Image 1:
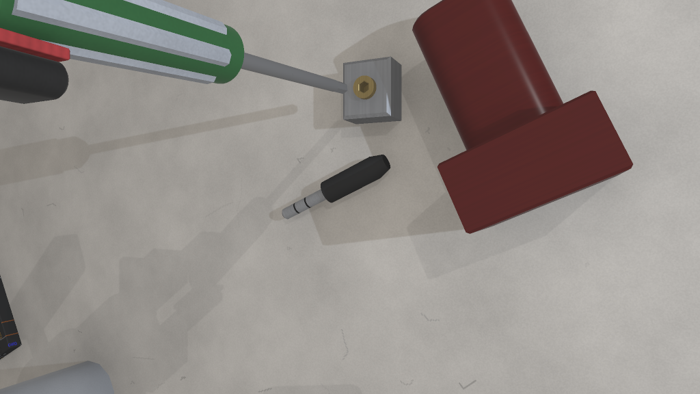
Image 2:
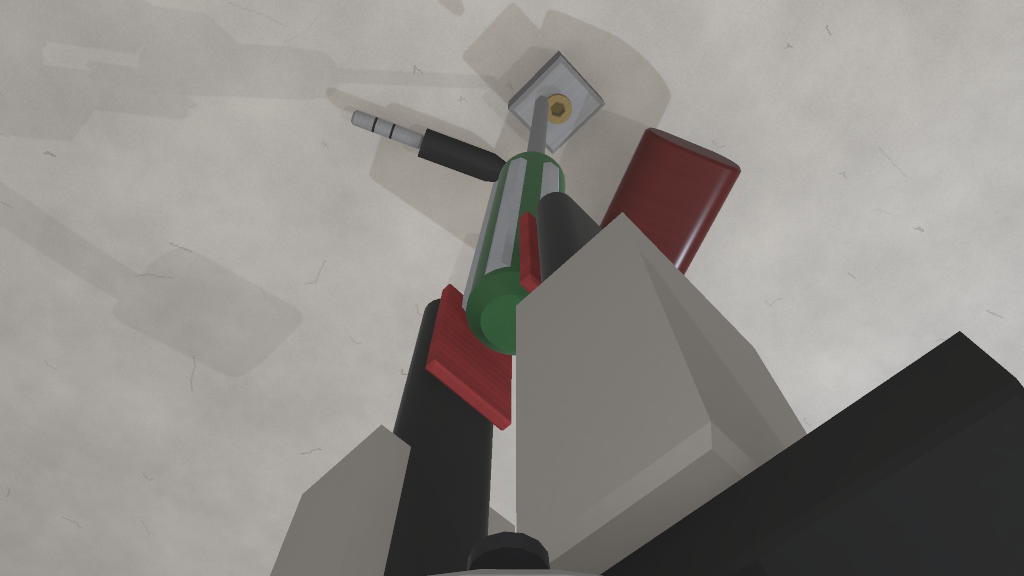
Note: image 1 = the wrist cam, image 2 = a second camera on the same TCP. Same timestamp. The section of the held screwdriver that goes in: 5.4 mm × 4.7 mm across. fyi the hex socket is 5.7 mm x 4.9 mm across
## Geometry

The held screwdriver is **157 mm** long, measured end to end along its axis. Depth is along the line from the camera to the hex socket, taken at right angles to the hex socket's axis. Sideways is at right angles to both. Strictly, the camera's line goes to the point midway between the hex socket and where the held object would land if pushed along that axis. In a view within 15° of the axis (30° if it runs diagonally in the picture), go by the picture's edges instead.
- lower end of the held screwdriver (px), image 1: [343, 88]
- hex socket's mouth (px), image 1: [363, 86]
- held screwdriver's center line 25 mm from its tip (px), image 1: [317, 81]
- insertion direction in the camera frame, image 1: [0.42, 0.00, 0.91]
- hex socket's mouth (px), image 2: [557, 109]
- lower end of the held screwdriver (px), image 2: [542, 101]
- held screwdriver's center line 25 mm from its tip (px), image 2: [540, 120]
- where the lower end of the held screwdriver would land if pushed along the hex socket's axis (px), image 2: [541, 98]
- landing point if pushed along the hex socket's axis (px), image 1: [349, 91]
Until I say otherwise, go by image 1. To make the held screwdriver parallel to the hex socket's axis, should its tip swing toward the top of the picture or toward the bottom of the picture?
down
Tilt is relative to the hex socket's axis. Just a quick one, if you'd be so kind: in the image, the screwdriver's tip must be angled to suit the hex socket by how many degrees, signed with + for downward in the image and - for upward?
+5°
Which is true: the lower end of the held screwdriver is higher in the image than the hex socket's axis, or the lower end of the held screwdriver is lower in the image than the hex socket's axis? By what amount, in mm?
lower, 5.0 mm
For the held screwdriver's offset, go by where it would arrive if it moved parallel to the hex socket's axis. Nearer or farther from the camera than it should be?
farther
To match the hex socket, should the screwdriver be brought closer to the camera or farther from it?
Closer
